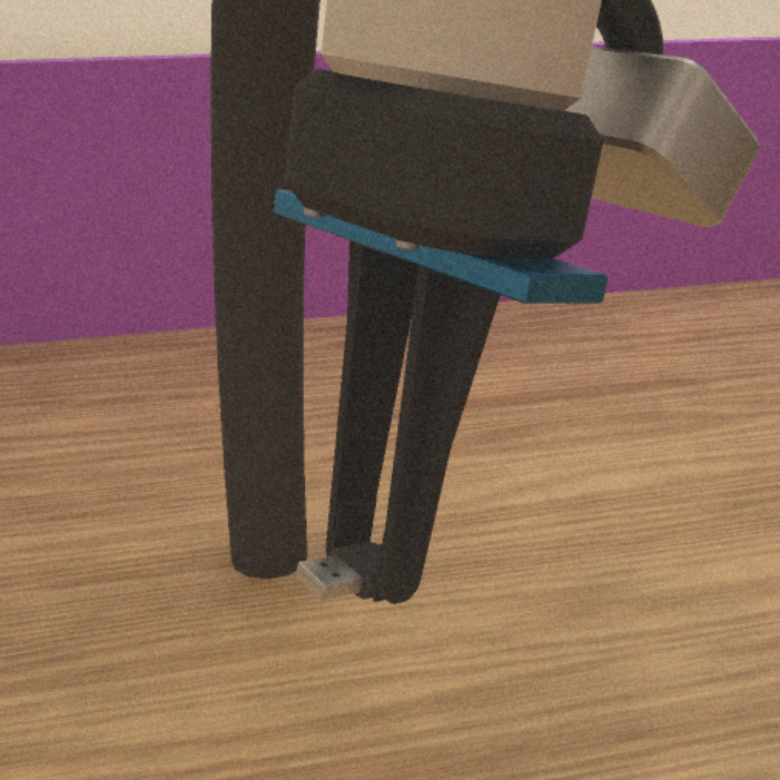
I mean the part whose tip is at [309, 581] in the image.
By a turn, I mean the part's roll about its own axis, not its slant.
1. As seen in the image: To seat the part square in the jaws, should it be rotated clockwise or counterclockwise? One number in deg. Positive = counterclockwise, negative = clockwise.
+6

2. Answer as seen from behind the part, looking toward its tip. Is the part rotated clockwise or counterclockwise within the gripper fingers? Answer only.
Counterclockwise
